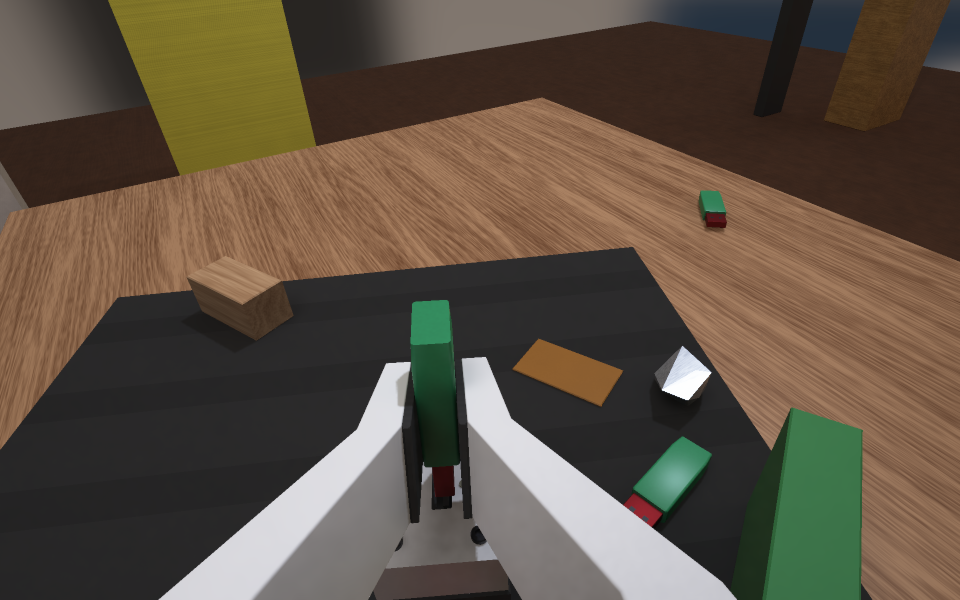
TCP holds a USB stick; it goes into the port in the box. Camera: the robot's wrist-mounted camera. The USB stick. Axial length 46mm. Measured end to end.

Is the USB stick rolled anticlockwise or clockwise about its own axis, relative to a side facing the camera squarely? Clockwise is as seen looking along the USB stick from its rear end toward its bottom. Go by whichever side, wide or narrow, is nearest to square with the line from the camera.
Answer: Clockwise
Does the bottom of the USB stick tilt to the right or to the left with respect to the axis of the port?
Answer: Left
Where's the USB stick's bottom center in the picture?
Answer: (444, 474)
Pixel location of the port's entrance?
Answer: (441, 485)
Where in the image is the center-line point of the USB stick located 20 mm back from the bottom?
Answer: (439, 416)
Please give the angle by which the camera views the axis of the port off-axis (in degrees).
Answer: 35
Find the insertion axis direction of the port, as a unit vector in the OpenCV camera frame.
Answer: [0.05, 0.80, 0.60]
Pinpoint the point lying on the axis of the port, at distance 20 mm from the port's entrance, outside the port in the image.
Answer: (433, 431)
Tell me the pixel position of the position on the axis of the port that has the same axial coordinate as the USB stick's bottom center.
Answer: (440, 474)
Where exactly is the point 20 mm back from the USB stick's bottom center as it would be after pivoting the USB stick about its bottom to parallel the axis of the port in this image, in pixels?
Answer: (436, 417)
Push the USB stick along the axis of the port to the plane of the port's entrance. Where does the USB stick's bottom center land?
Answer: (446, 486)
